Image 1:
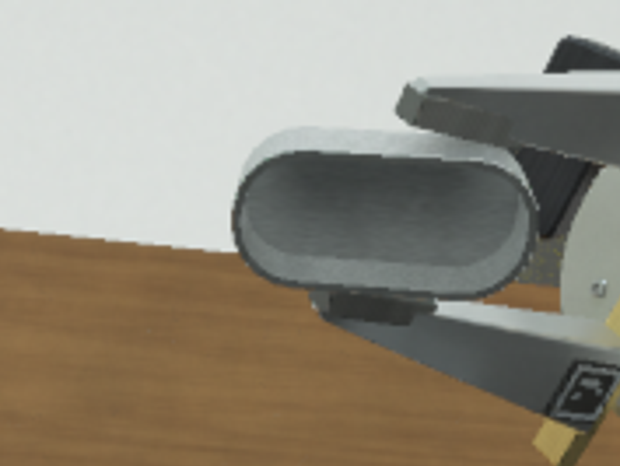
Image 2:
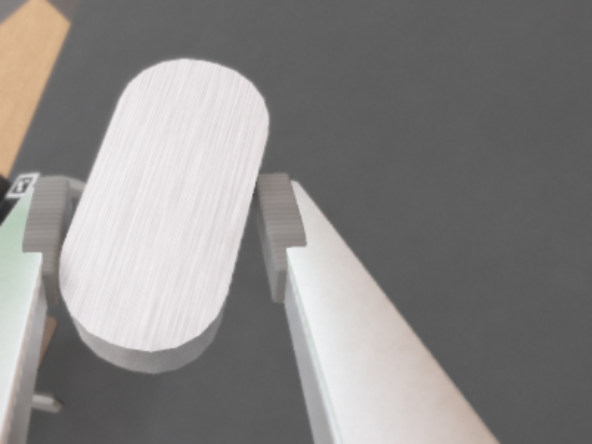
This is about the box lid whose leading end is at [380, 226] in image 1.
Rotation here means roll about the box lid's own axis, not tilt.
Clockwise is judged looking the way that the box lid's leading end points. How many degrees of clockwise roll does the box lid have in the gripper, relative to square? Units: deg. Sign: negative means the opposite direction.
+18
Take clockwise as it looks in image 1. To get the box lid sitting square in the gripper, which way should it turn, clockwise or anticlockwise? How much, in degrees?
18 degrees clockwise
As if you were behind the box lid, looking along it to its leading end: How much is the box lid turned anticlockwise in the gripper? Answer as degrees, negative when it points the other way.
-18
